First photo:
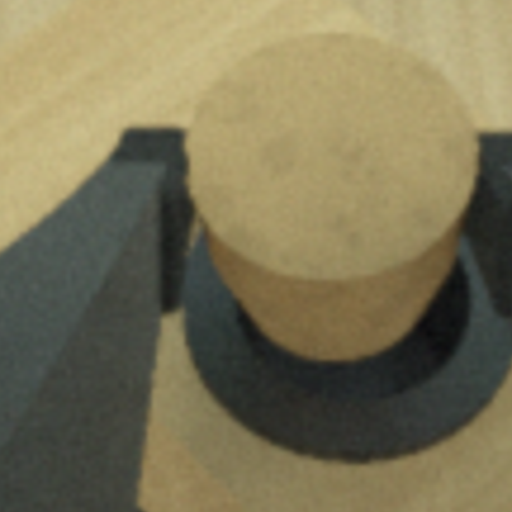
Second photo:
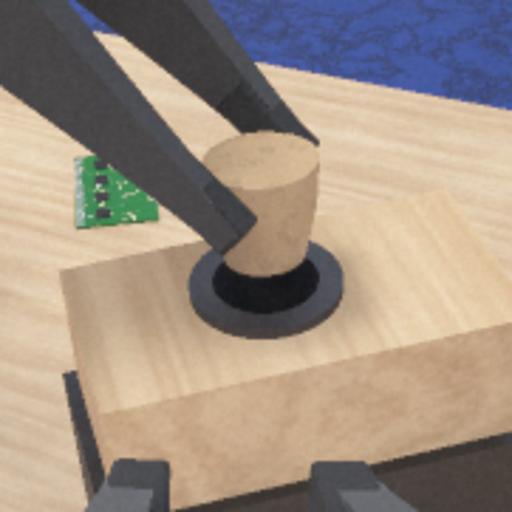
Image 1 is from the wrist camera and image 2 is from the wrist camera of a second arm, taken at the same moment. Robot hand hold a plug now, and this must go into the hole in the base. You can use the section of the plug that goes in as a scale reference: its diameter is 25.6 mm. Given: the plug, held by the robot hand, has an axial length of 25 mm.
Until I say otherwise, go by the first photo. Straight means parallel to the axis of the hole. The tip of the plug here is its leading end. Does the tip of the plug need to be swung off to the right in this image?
No.

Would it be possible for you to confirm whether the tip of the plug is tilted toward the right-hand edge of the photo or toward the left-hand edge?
It is tilted toward the right-hand edge.

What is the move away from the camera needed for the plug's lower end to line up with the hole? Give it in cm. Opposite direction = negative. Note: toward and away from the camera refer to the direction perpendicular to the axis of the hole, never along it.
+0.14

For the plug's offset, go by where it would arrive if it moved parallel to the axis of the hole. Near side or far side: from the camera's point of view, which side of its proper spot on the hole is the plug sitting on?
Near side

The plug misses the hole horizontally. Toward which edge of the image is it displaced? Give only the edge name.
left
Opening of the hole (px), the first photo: (353, 294)
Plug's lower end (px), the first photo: (336, 275)
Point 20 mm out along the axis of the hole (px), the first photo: (364, 192)
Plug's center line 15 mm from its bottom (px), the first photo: (333, 203)
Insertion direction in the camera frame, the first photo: [0.01, 0.57, 0.82]
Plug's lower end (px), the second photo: (264, 253)
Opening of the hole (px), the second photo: (265, 279)
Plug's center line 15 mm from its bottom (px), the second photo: (262, 197)
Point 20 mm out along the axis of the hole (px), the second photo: (263, 210)
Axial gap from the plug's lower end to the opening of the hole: 0.60 cm
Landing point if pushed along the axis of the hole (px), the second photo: (265, 273)
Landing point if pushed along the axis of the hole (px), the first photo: (333, 303)

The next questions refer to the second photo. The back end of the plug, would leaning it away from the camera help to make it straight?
No

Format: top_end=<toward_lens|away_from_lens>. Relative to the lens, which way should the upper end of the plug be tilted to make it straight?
top_end=toward_lens
